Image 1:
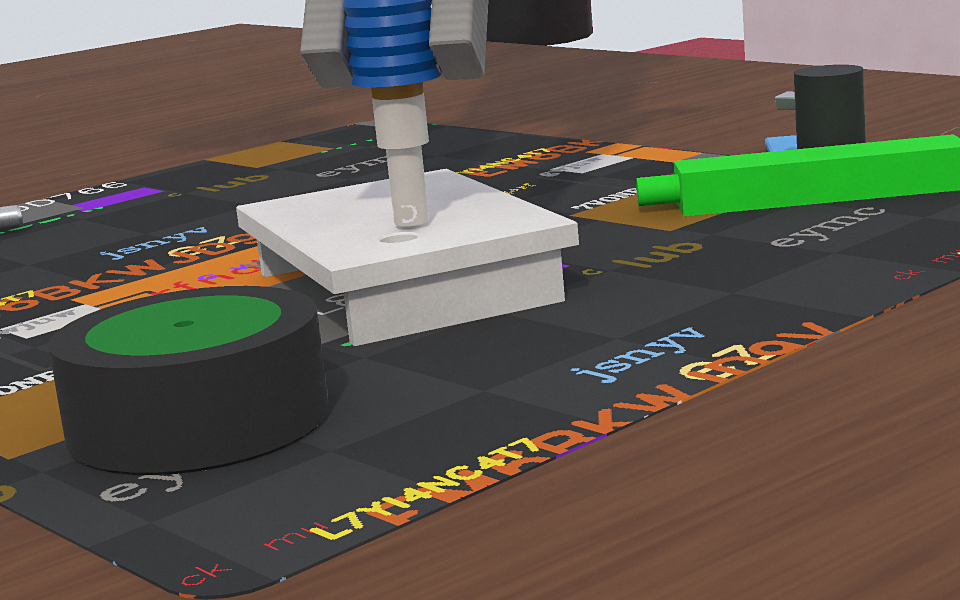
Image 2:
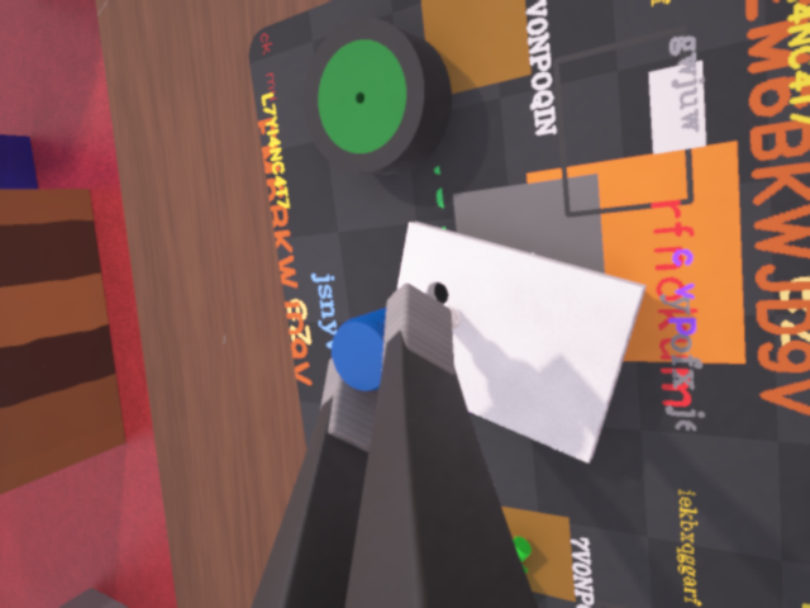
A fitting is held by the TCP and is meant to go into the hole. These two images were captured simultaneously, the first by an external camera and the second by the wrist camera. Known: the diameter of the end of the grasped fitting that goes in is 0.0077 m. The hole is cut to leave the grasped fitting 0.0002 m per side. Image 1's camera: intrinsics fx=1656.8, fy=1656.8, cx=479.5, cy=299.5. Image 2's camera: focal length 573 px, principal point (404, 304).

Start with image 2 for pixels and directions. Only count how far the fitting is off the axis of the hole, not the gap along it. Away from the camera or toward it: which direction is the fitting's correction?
Away from the camera.
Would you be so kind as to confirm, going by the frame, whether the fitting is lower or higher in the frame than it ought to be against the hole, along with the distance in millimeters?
Lower, 8.6 mm
